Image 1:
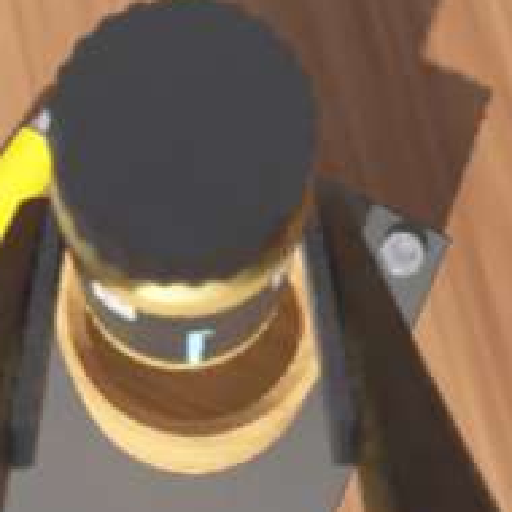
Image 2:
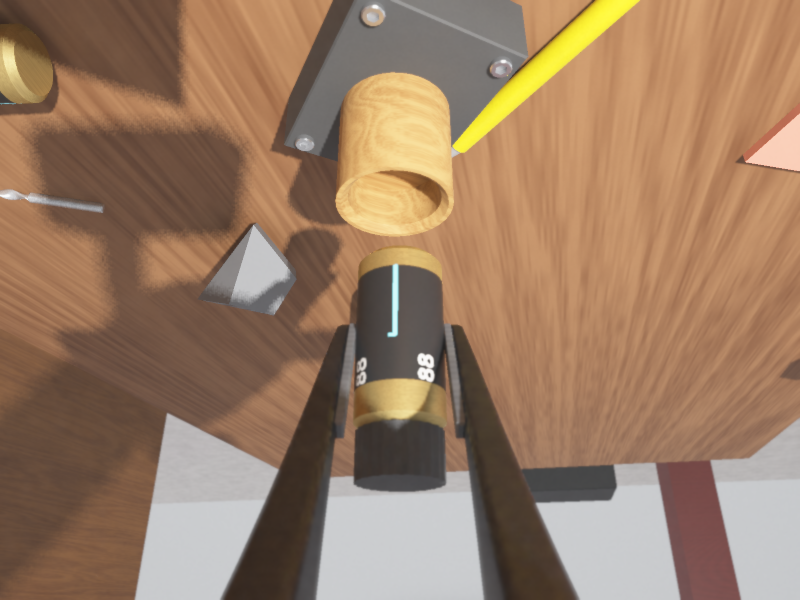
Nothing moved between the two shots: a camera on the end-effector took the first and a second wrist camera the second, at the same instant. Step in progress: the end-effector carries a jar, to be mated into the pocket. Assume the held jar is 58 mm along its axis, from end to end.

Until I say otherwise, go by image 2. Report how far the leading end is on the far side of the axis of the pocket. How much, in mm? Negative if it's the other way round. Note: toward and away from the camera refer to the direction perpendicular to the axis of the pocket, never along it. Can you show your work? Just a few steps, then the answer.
Leading end at (400, 263), pocket at (394, 204)
Gap along the axis ≈ 18.9 mm
Pushed straight in, it lands at (400, 205)
Its miss has a component of 1.3 px away from the camera
Scale that way ≈ 2.06 px/mm
Offset = 1.3 / 2.06 = 0.6 mm
=> 0.6
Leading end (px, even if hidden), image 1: (182, 266)
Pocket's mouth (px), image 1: (195, 302)
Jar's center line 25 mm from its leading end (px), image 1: (182, 216)
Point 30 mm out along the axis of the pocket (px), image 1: (197, 251)
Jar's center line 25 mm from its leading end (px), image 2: (399, 348)
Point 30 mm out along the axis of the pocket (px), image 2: (394, 298)
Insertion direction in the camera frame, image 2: [0.00, -0.89, 0.45]
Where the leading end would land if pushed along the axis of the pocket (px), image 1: (182, 296)
